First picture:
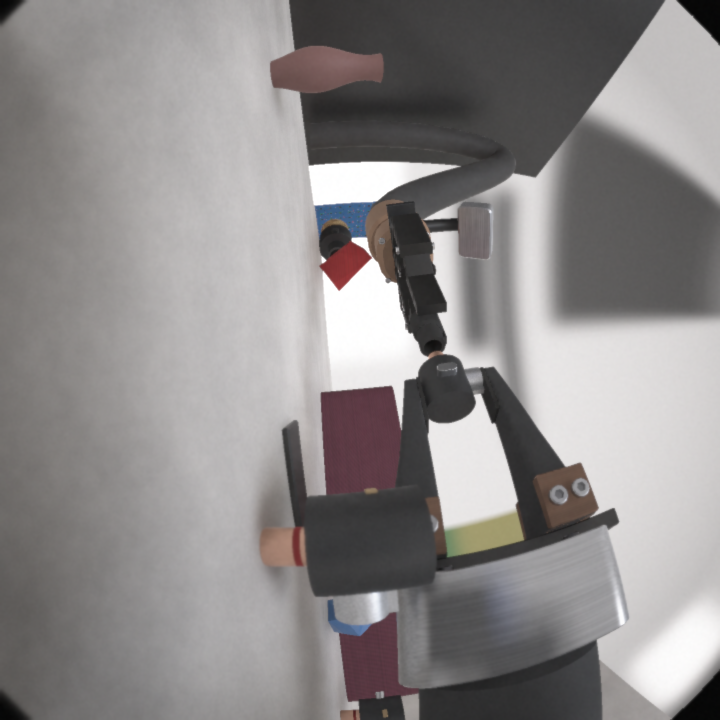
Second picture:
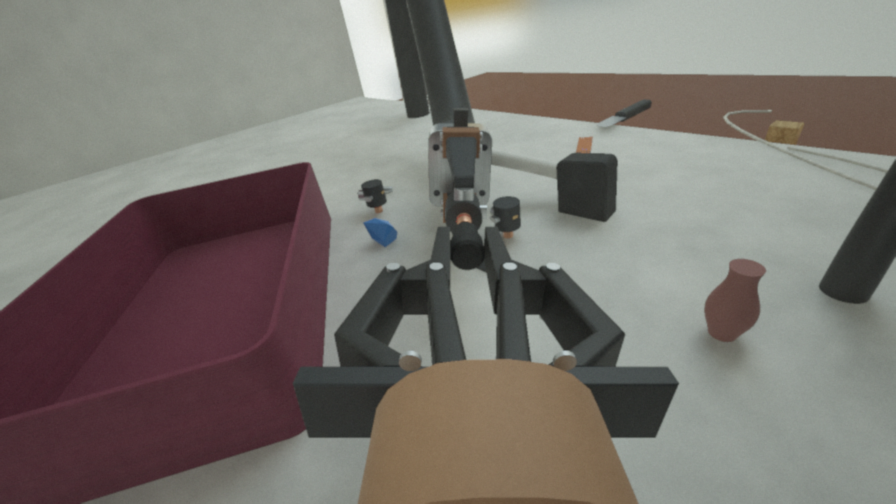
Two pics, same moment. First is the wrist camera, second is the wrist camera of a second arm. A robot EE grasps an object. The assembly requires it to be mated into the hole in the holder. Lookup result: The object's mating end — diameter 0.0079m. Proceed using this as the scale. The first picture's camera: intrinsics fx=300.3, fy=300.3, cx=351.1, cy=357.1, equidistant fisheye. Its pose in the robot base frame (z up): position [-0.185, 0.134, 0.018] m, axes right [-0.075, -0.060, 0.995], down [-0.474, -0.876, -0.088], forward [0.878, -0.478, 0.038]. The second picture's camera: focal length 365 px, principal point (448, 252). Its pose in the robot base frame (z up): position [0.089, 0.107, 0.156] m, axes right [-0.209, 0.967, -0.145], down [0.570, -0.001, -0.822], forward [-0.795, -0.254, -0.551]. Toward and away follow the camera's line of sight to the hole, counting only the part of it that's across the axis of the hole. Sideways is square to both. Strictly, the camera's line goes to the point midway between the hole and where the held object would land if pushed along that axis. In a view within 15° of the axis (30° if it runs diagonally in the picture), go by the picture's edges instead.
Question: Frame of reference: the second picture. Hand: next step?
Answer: It's lined up and straight, so slide it straight in.
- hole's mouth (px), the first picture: (432, 347)
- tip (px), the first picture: (436, 357)
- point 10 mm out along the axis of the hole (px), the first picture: (437, 361)
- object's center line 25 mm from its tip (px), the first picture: (448, 398)
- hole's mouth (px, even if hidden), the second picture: (465, 233)
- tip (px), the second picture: (464, 227)
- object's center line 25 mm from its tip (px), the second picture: (462, 208)
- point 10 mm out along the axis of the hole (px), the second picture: (464, 224)
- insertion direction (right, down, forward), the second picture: [0.00, 0.48, -0.88]
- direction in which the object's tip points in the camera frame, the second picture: [0.00, 0.48, -0.87]
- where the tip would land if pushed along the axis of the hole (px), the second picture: (465, 233)
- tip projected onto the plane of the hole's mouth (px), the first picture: (432, 347)
